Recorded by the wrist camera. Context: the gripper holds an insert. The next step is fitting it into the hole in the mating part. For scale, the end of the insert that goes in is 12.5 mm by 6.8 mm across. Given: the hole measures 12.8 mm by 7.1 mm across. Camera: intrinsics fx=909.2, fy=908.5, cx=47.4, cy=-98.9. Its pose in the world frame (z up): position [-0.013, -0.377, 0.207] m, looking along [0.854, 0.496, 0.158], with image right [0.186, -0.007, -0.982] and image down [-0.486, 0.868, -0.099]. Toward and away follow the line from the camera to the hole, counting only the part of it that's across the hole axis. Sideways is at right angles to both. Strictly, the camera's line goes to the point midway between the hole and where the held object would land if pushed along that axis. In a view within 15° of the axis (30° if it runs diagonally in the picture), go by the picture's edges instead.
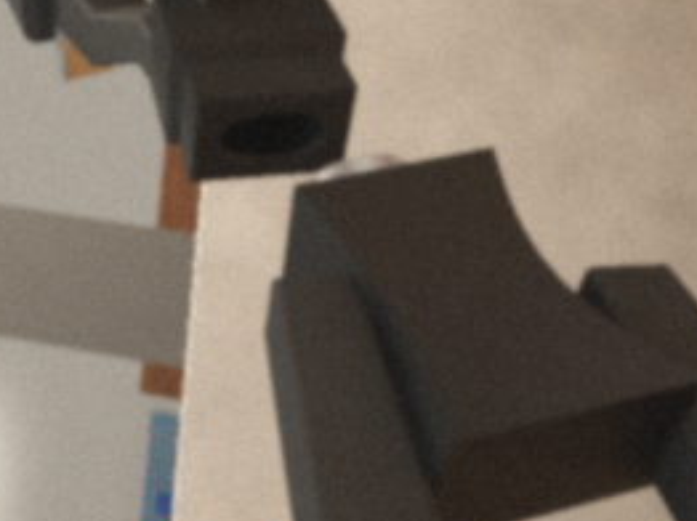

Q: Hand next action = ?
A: Tilt the insert's back end 8.0° to the left, pivoting on its tip. Move the insert 7.1 mm to the left and 2.9 mm further from the camera. Then guide it straight in.

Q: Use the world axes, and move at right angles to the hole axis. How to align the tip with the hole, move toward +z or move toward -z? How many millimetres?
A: 5.0 mm +z

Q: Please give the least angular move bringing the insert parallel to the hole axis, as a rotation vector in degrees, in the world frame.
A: [0, 8, -2]

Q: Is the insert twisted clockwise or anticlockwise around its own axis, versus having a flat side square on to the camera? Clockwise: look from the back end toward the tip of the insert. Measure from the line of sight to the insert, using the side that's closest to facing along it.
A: clockwise

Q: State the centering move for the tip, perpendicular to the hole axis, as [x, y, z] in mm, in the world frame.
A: [-1.3, 5.7, 5.0]

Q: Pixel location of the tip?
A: (357, 177)

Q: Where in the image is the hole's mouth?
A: (272, 138)

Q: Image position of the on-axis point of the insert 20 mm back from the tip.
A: (468, 336)

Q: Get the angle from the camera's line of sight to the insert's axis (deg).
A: 53.7

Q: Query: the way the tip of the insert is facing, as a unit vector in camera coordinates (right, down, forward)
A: [-0.21, -0.46, 0.86]

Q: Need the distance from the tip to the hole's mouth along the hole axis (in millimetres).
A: 12.1

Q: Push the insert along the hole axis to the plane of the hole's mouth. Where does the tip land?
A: (320, 101)

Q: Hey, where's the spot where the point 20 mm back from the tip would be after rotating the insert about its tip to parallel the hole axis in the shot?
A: (438, 344)
